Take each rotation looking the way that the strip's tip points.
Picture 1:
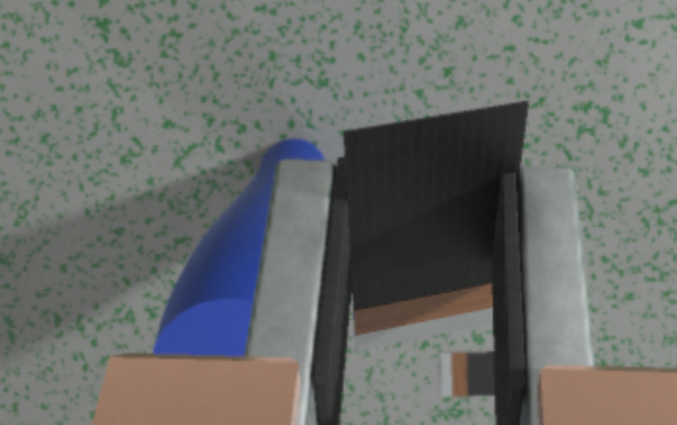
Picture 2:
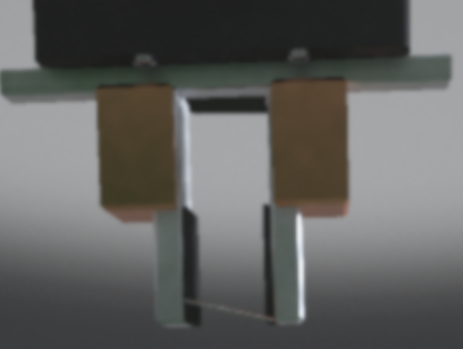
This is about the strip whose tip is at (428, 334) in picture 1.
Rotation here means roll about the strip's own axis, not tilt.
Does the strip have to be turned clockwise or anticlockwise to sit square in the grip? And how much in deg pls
clockwise, 14°
